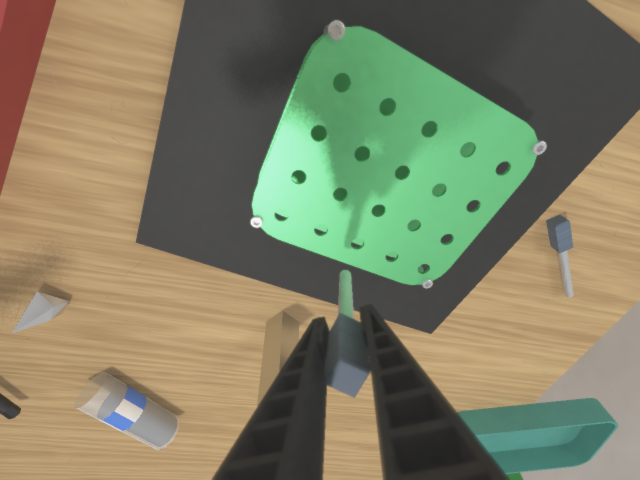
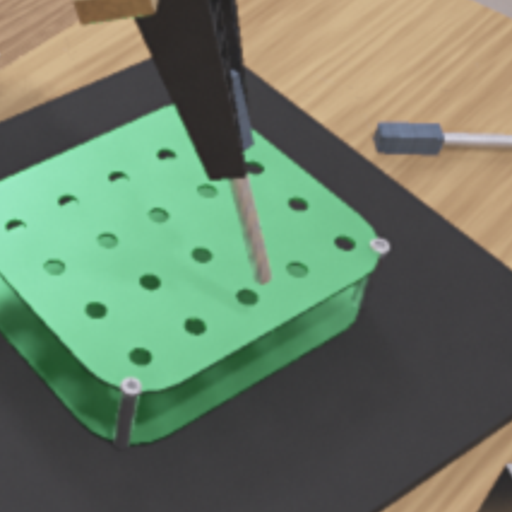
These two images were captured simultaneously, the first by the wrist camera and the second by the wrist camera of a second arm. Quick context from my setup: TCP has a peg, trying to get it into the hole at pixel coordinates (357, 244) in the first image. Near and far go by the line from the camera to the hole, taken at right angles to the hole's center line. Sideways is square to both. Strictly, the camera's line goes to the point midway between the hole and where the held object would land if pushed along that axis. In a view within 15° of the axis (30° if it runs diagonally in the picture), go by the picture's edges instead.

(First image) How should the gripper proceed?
Tilt the peg's back end 2.7° right and 20.2° away from the camera, pivoting on its tip. Move the peg 9.0 mm right and 2.2 mm towards the camera. Then push it straight in.
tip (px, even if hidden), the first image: [345, 274]
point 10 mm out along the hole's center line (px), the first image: [361, 255]
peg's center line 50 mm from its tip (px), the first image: [346, 333]
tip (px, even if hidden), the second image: [263, 278]
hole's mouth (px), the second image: [247, 297]
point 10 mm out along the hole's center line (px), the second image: [254, 273]
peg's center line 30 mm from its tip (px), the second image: [243, 199]
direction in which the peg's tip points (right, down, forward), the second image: [0.32, 0.69, 0.65]
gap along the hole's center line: 18.0 mm
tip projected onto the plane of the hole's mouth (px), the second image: [251, 322]
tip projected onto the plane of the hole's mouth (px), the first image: [340, 251]
